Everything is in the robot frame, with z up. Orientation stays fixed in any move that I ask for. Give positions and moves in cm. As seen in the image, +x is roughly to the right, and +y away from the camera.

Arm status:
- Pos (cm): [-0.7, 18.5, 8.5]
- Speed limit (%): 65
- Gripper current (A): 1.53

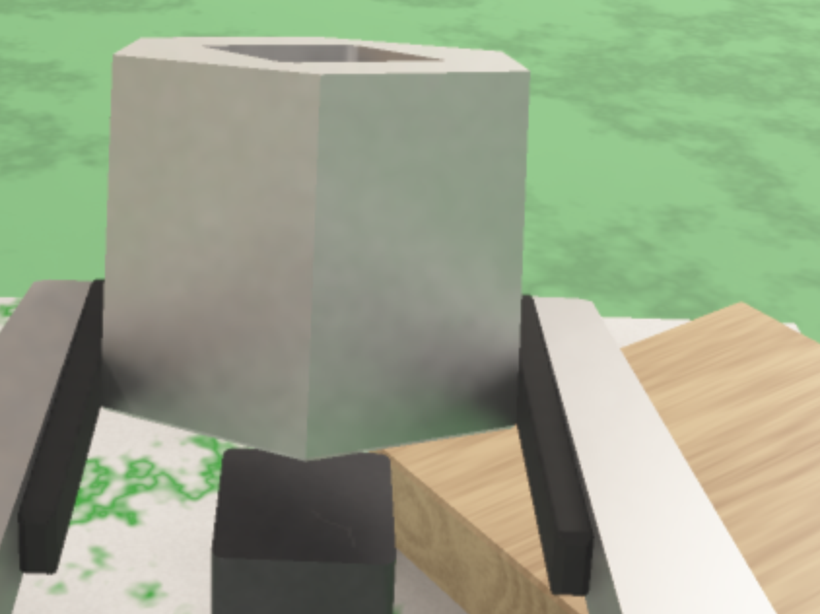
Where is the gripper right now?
[-0.7, 18.5, 8.5]
